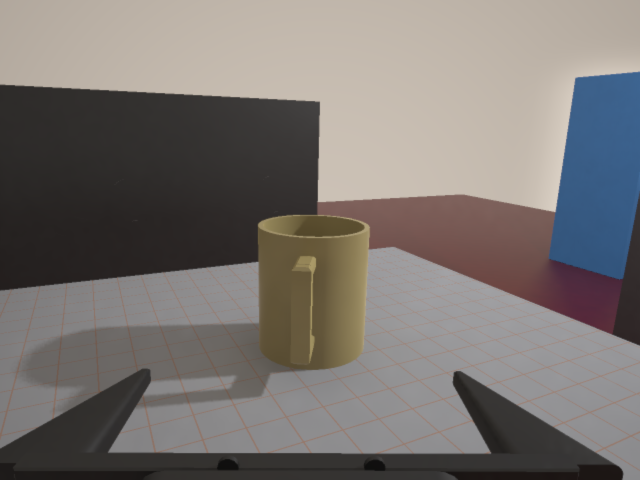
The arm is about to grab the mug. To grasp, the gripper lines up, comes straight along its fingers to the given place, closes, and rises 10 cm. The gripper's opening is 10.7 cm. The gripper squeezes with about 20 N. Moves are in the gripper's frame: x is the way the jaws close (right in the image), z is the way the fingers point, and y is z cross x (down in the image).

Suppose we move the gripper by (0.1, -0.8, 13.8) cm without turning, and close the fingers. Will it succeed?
No
